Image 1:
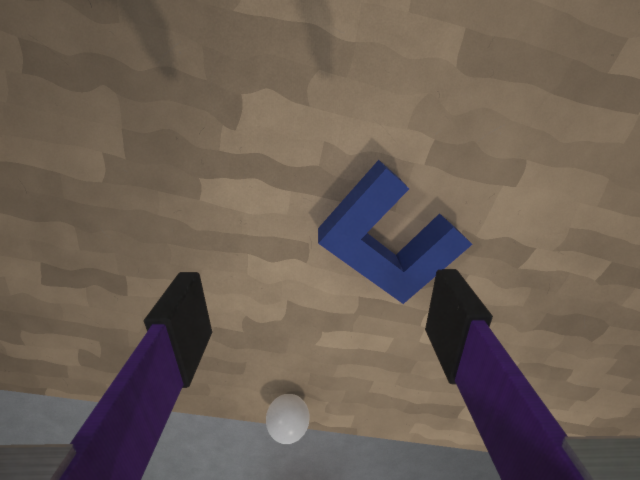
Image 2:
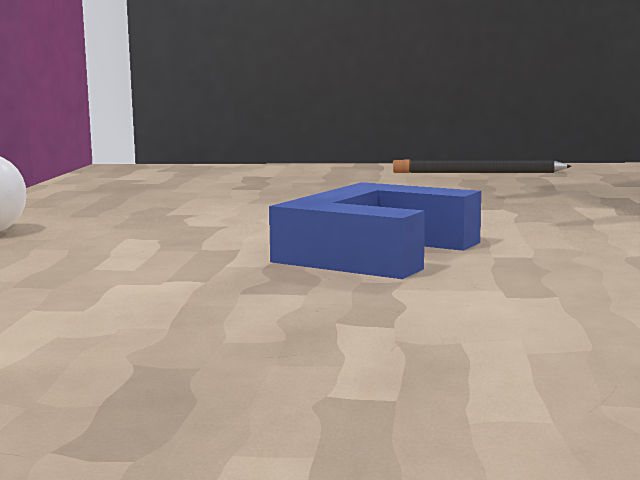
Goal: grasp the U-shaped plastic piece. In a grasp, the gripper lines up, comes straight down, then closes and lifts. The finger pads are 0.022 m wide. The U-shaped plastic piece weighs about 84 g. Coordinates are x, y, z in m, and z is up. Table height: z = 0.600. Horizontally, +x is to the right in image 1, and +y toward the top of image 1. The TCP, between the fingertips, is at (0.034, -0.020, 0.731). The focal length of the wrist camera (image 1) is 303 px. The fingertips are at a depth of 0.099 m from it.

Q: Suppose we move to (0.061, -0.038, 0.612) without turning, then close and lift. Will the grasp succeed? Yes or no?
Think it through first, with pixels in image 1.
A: Open fingertips: (304, 216) and (407, 215)
Their height above the table: 0.012 m
Way in: clear.
The fingers overlap it by 0.014 m from their tips.
Width at the pads: 0.033 m
Once gripped, the pads press on it head-on.
Weight: about 84 g
Center of mass: (386, 241), 0.032 m horizontally from the middle of where it's gripped
The pads can hold that.
Answer: Yes
